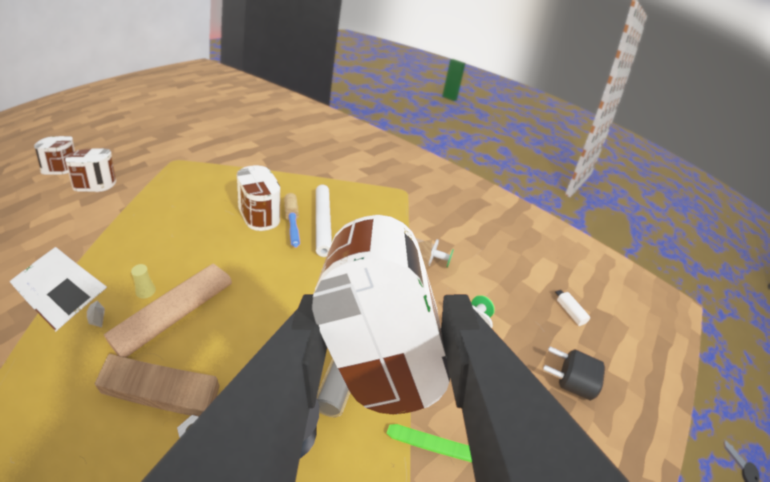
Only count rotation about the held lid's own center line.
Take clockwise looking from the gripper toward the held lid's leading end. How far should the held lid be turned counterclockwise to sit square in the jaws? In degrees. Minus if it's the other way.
-17.4
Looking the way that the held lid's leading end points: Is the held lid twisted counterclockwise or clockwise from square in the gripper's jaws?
Counterclockwise
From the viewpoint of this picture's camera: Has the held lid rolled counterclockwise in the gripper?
Yes
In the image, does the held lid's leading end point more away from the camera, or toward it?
Away
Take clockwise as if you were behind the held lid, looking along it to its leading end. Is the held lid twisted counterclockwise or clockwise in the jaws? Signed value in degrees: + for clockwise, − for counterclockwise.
-17.4
